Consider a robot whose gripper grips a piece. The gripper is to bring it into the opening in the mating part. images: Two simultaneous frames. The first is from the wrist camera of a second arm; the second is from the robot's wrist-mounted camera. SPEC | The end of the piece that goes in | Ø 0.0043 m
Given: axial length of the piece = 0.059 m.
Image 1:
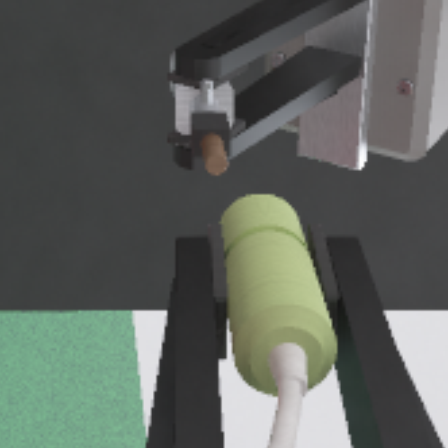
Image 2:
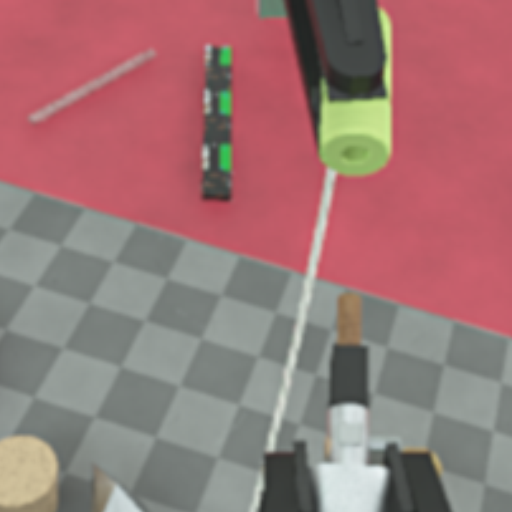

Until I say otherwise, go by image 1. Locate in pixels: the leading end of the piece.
x=216, y=164

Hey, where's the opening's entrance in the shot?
x=259, y=230

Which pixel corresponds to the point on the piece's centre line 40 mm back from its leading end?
x=201, y=97

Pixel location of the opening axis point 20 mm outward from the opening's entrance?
x=248, y=182

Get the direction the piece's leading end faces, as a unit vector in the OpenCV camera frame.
[0.08, 0.27, -0.96]

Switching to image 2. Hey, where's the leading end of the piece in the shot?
x=349, y=297

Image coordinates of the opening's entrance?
x=354, y=155

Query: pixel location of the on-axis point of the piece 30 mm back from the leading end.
x=347, y=462

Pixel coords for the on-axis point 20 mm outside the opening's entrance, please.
x=352, y=242

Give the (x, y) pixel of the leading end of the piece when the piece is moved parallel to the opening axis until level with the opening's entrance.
x=352, y=173

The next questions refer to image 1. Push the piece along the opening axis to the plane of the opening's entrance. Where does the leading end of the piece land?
x=225, y=229

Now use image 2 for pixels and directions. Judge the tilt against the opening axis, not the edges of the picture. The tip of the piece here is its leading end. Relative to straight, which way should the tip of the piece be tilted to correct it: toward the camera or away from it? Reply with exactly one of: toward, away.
away

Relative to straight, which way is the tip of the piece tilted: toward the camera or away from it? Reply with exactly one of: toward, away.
toward

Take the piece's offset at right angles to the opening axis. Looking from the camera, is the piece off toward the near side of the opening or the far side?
Far side

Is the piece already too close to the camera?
No

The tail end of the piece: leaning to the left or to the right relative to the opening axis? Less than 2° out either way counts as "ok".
ok

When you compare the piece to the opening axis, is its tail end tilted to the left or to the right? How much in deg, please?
right, 1°

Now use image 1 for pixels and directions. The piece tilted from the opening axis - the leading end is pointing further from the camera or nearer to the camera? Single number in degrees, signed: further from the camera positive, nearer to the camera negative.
+1
